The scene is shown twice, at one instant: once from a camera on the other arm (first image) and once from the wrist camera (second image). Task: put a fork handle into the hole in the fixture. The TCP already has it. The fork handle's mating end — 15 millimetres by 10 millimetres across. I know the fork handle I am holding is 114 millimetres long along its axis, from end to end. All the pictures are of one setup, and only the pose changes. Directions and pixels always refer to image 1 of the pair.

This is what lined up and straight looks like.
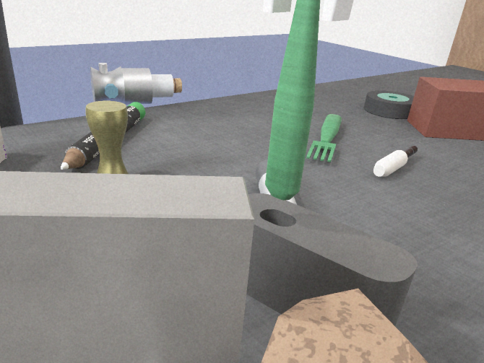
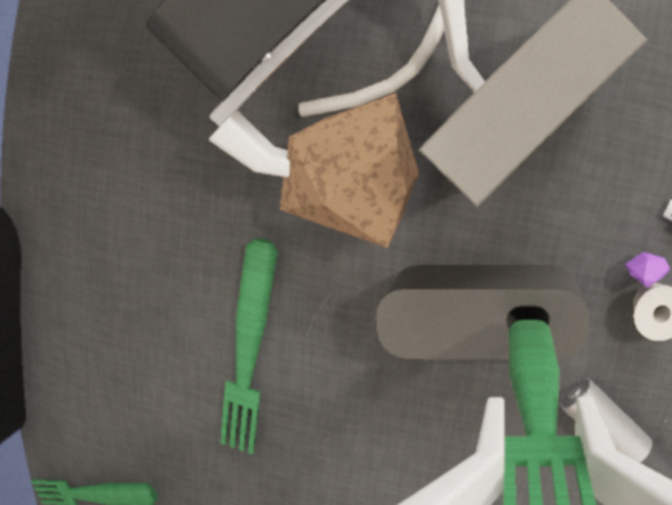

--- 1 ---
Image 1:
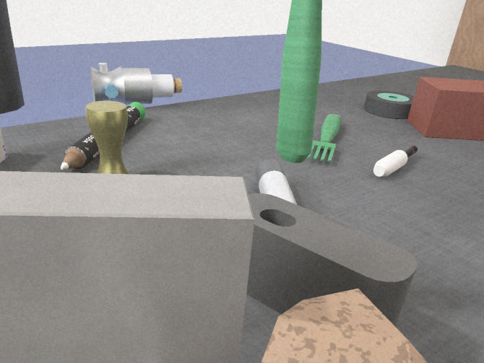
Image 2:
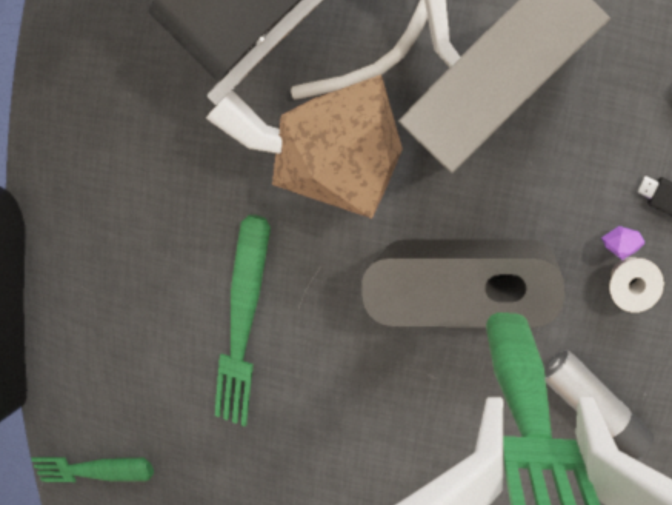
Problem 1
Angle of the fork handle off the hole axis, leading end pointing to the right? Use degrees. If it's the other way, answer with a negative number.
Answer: 3

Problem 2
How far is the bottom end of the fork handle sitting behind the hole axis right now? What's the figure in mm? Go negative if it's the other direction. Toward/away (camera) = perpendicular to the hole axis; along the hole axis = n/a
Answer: 4.4

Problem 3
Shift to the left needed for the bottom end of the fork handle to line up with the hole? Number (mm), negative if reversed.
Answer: 2.6

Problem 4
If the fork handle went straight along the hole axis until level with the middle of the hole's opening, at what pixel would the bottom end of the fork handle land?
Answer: [284, 213]

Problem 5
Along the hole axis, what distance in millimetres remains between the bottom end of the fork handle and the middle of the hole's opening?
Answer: 24.4 mm

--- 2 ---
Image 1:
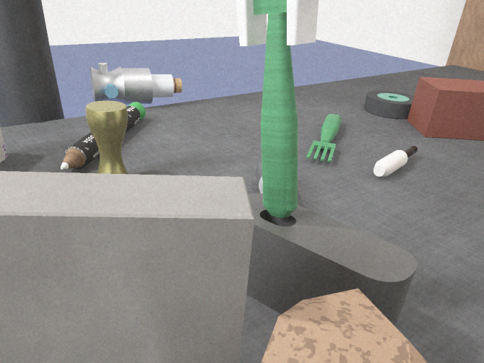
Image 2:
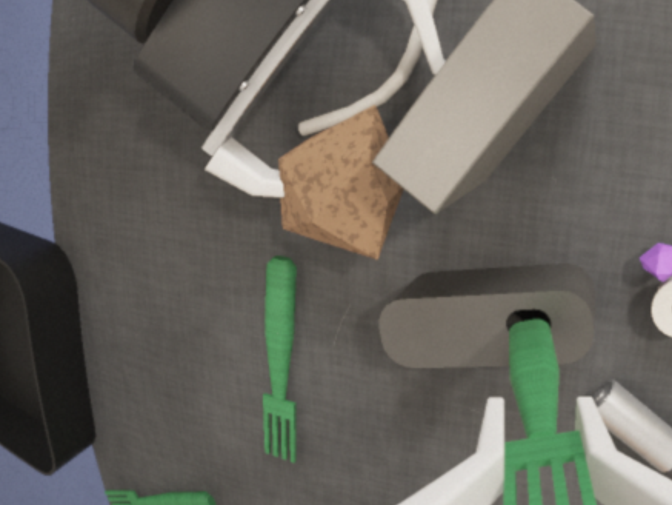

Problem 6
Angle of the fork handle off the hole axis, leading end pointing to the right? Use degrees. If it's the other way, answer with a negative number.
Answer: 8

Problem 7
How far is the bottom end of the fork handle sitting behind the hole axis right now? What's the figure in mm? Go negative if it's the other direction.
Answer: 1.6

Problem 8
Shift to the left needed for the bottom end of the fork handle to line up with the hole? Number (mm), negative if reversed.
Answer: 0.8

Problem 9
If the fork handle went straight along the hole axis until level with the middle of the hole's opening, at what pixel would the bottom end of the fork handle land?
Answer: [280, 216]

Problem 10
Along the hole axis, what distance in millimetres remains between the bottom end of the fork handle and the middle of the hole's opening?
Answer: 0.9 mm
